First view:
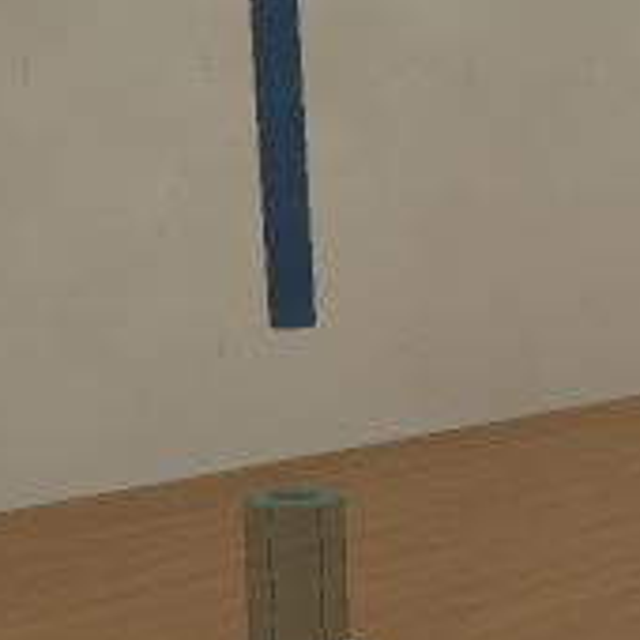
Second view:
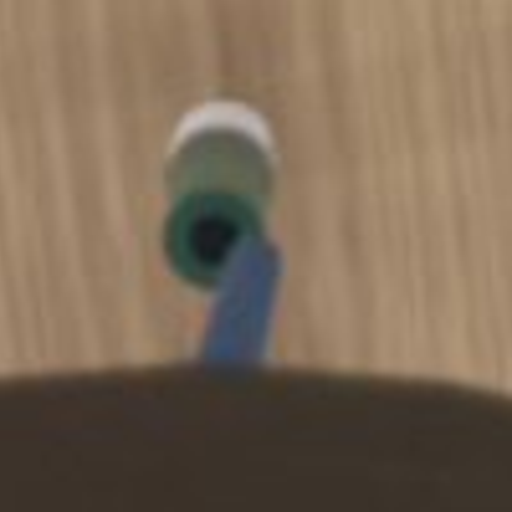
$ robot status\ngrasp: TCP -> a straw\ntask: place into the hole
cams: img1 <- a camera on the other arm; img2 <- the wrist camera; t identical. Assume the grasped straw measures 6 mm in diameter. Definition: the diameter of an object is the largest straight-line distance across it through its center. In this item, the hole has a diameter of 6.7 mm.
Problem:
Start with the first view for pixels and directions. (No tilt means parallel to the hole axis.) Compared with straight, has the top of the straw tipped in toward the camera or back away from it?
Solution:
It has tipped 3 degrees in toward the camera.
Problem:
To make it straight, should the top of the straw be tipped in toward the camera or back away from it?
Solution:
It should be tipped 3 degrees back away from the camera.
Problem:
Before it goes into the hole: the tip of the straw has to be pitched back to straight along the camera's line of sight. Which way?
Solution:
Toward the lens
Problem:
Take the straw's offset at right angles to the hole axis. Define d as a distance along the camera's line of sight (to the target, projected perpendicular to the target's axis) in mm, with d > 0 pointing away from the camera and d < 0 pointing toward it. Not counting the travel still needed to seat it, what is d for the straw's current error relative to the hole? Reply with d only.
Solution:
5.2
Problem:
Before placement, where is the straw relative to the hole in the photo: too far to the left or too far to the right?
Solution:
It's too far to the right.
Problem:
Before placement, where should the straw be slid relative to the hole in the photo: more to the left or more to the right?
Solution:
It should be slid more to the left.
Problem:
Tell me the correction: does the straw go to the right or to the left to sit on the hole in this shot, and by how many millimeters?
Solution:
To the left, 0.8 millimeters
